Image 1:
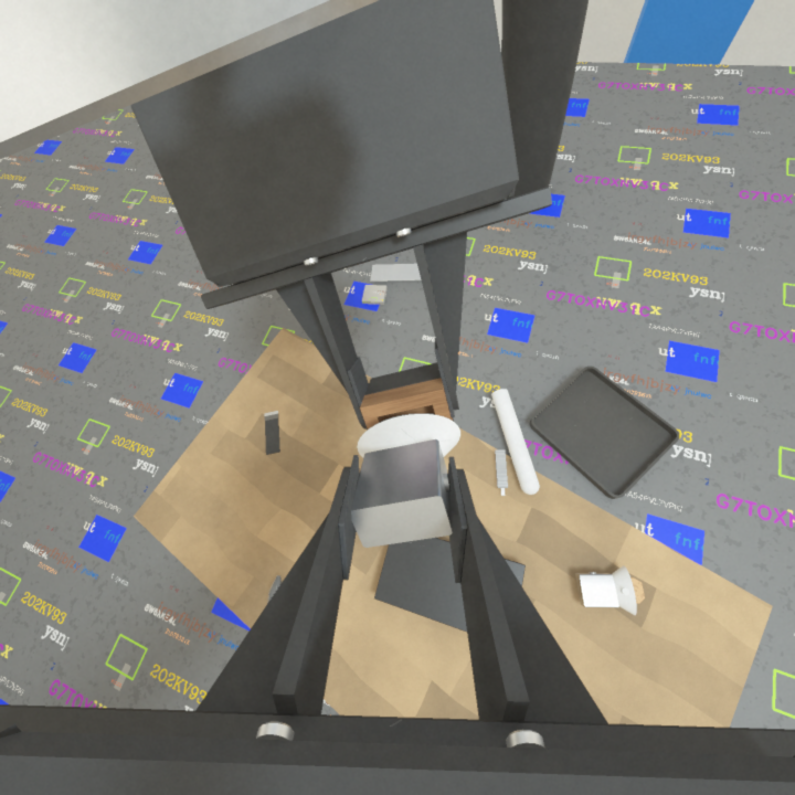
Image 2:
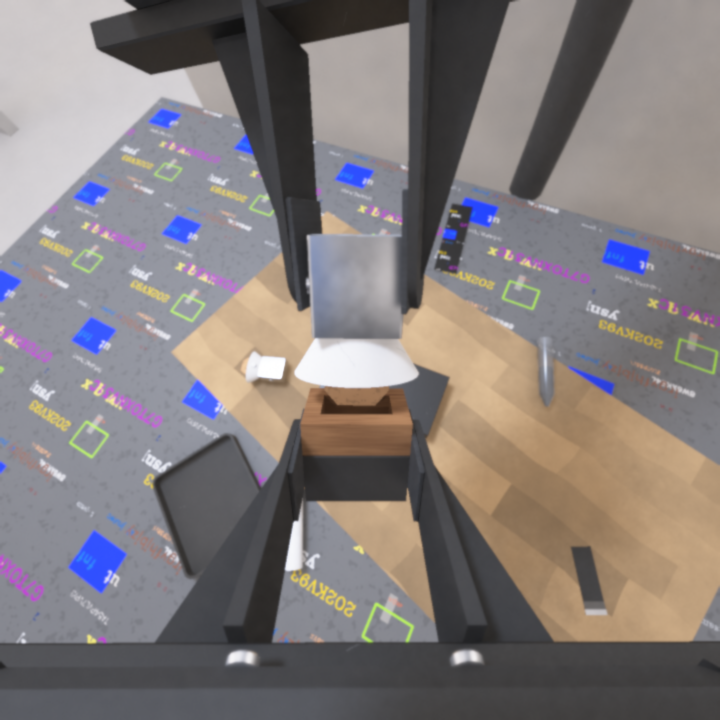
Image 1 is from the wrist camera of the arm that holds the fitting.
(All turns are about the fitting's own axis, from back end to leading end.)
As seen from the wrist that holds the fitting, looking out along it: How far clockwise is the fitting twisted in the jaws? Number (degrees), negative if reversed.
-16
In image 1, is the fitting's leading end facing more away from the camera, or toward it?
away
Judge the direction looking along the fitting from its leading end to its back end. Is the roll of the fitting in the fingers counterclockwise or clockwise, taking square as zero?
clockwise
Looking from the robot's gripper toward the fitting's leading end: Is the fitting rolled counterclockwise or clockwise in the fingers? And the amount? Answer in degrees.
16 deg counterclockwise
